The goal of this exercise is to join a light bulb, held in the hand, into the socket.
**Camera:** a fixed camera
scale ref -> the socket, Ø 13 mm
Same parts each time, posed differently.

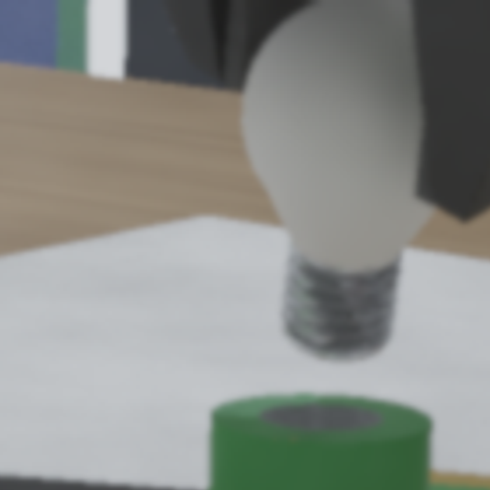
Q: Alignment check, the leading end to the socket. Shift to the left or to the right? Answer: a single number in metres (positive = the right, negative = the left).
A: -0.0012
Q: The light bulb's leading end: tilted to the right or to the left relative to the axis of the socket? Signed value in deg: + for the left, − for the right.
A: 4
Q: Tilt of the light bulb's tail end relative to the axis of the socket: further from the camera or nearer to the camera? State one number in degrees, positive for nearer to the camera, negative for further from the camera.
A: 24
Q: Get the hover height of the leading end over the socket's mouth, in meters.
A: 0.0089 m

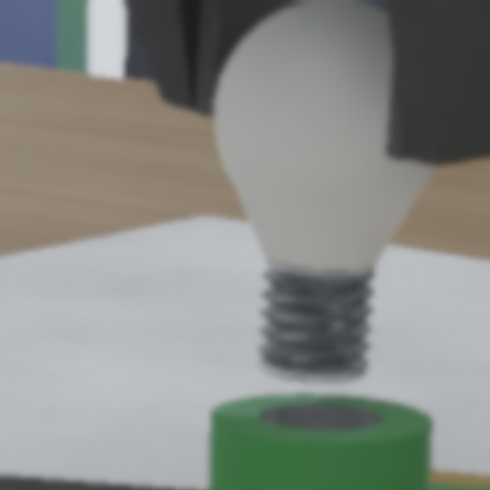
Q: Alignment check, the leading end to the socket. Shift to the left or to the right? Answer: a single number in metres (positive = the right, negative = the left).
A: 0.0012
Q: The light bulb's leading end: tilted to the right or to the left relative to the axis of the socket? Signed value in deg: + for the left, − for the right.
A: 2
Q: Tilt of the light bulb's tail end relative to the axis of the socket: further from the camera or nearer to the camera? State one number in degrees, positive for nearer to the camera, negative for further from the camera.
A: 2
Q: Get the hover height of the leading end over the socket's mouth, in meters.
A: 0.0046 m

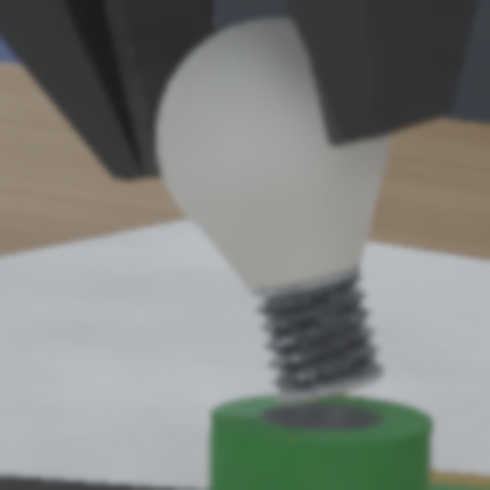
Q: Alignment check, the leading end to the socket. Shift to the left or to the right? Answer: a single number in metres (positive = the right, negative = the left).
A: -0.0009
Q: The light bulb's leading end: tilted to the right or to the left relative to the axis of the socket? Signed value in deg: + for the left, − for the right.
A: -15
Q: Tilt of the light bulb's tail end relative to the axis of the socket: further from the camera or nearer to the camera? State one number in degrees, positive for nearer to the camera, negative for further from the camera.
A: -5
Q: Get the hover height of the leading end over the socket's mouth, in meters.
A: 0.0036 m

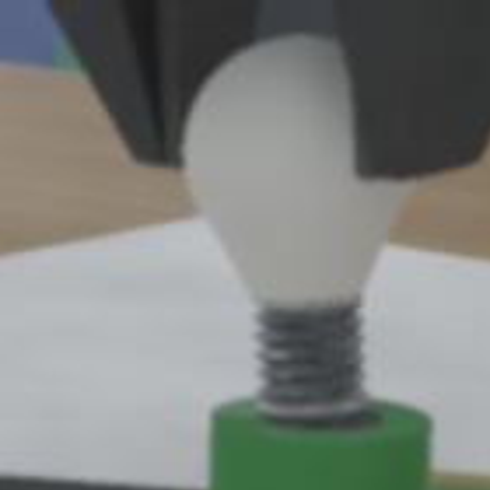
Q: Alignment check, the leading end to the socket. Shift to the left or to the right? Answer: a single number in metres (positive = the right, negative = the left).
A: 0.0009
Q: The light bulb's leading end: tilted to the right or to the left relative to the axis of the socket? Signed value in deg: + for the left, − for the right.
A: -5
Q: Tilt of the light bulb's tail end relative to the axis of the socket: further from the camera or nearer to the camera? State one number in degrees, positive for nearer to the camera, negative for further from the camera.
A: -2
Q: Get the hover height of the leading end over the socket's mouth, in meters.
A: 0.0007 m

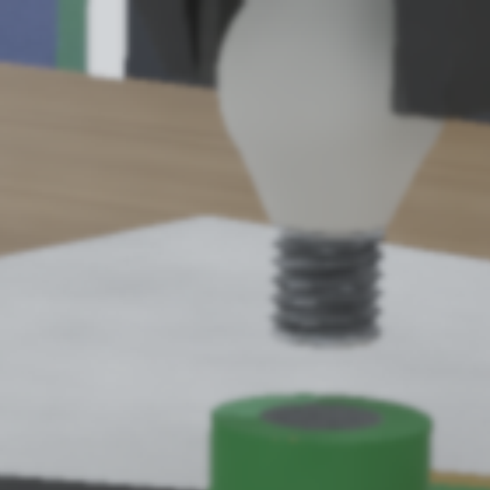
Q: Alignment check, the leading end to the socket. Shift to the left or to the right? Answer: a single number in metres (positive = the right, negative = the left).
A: 0.0000
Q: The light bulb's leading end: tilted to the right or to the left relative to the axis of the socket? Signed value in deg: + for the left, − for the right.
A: 0
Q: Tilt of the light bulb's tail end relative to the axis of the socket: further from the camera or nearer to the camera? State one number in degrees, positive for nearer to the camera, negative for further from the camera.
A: 0
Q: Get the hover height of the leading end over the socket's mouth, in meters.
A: 0.0083 m

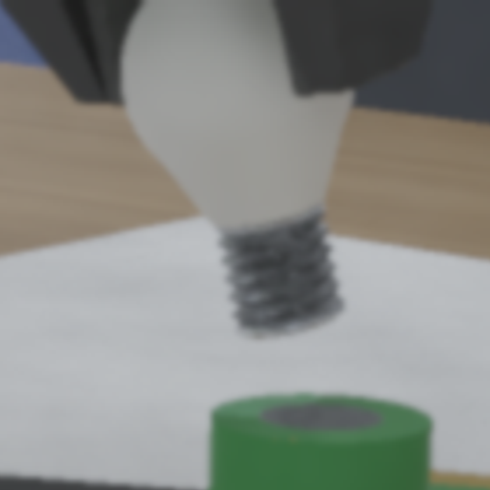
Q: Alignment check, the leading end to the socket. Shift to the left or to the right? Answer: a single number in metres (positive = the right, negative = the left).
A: 0.0035
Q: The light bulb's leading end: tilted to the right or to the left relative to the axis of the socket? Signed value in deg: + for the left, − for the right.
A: -14
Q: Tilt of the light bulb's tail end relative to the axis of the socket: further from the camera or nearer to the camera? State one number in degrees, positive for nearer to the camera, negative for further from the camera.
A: 2
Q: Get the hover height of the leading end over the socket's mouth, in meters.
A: 0.0095 m

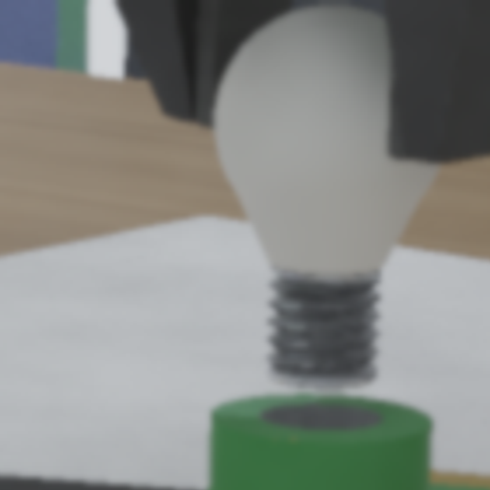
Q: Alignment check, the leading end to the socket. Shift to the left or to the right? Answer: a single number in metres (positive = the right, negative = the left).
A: 0.0002
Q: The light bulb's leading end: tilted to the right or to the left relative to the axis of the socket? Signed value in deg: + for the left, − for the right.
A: 0
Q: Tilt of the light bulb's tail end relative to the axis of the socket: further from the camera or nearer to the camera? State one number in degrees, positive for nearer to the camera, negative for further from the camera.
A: 0
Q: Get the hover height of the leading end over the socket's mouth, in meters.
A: 0.0040 m

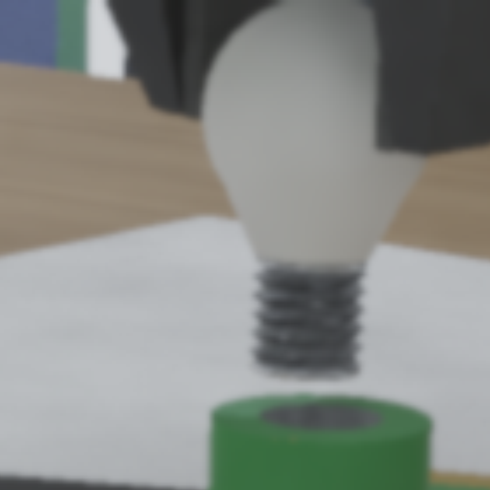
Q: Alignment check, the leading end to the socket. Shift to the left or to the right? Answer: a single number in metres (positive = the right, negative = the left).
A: 0.0019
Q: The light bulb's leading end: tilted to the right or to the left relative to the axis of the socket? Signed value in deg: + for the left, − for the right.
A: 1
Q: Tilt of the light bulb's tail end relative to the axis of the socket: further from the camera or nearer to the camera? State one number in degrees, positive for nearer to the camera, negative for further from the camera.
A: -3
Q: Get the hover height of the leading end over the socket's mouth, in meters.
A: 0.0048 m
